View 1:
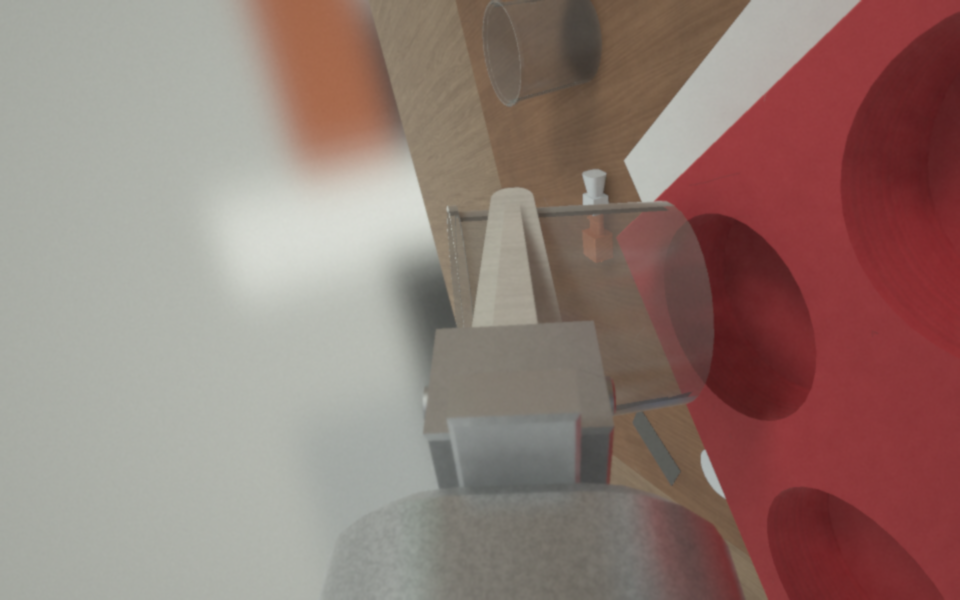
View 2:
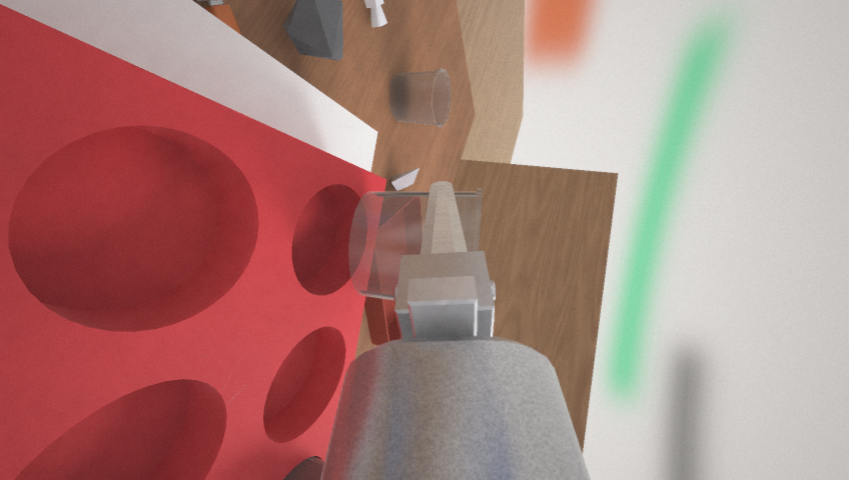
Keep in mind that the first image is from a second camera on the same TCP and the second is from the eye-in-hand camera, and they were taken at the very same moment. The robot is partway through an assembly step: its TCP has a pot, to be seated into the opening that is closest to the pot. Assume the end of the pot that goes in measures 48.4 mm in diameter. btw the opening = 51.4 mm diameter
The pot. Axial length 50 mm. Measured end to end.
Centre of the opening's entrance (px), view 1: (727, 317)
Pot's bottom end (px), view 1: (665, 302)
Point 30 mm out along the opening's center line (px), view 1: (618, 356)
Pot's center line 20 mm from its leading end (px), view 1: (584, 311)
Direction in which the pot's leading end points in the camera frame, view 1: [0.99, -0.11, 0.07]
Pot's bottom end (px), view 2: (369, 243)
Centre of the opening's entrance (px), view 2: (335, 240)
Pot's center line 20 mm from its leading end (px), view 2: (411, 246)
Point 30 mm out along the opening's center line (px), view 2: (392, 253)
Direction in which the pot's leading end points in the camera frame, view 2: [-0.99, -0.07, 0.16]
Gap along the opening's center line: 13 mm
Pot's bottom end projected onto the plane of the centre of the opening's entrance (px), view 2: (347, 238)
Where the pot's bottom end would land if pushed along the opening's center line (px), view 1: (711, 287)

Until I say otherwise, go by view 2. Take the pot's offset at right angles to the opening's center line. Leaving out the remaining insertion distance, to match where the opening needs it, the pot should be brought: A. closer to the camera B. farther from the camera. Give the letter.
A

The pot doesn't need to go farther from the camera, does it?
No, it doesn't.

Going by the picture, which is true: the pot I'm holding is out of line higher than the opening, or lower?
higher

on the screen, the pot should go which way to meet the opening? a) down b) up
a

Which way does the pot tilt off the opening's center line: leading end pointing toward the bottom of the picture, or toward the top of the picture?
Down

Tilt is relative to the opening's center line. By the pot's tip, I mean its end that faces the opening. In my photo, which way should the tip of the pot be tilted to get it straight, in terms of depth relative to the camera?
Away from the camera
